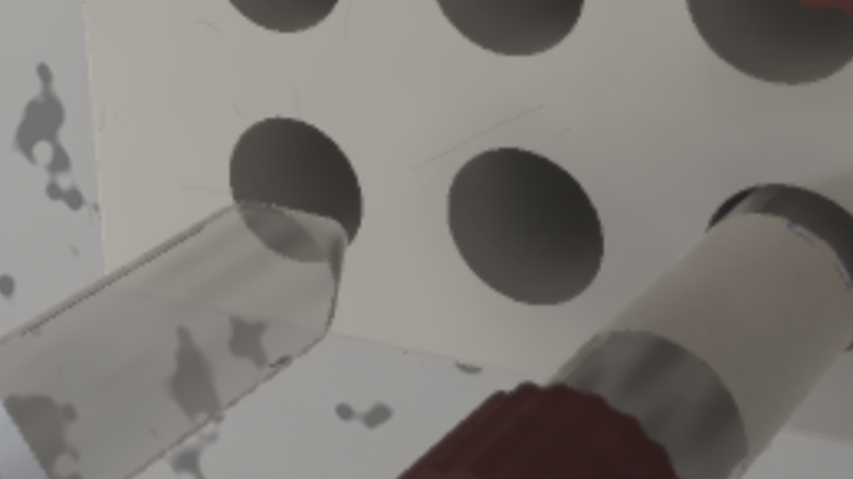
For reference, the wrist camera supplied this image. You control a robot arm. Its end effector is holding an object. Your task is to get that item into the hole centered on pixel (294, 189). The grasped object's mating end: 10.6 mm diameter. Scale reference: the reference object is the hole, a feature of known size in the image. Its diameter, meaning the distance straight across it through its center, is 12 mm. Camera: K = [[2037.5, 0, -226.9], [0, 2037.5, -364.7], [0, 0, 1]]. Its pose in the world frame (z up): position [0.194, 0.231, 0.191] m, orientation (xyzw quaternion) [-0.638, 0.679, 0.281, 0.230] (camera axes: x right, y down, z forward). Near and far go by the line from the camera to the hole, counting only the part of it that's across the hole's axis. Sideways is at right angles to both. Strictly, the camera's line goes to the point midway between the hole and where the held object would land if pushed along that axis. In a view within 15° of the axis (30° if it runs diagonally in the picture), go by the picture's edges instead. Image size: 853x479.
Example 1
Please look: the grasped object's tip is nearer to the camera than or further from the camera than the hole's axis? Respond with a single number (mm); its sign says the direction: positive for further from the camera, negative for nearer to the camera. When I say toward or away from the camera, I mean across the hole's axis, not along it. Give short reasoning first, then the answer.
Tip at (330, 236), hole at (294, 189)
Gap along the axis ≈ 17.4 mm
Pushed straight in, it lands at (434, 168)
Its miss has a component of 128.8 px nearer to the camera
Scale that way ≈ 10.61 px/mm
Offset = 128.8 / 10.61 = 12.1 mm
Answer: -12.1
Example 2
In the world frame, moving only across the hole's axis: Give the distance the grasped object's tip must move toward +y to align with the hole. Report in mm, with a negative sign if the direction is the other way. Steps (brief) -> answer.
Move toward the bottom of the picture ≈ -4.2 mm, along [-0.81, -0.58, 0.00]
Move further from the camera ≈ 12.1 mm, along [-0.58, 0.81, 0.00]
y: -4.2 × -0.58 + 12.1 × 0.81 = 12.2 mm
Answer: 12.2
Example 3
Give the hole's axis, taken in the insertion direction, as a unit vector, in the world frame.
[0.00, 0.00, -1.00]
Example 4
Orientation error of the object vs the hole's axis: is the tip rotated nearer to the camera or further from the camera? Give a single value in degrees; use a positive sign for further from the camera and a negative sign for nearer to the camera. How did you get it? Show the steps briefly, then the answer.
Tip at (330, 236)
30 mm back along its center line: (98, 387)
If it were straight, that would be at (98, 387)
The difference has a component of 0.0 px nearer to the camera
At about 12.4 px/mm, that's 0.0 / 12.4 = 0.0 mm
Its back end leans asin(0.0 / 30) = 0° that way
Answer: 0
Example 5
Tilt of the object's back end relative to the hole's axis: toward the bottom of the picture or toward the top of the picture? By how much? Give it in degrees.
0 degrees
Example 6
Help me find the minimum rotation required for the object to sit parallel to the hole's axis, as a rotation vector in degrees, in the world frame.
[0, 0, 0]
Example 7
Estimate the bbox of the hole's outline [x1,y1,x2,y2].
[229, 117, 362, 262]
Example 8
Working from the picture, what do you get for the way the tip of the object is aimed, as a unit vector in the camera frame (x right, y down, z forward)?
[0.67, -0.09, 0.74]
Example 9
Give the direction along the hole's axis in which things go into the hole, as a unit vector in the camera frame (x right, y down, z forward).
[0.67, -0.09, 0.74]
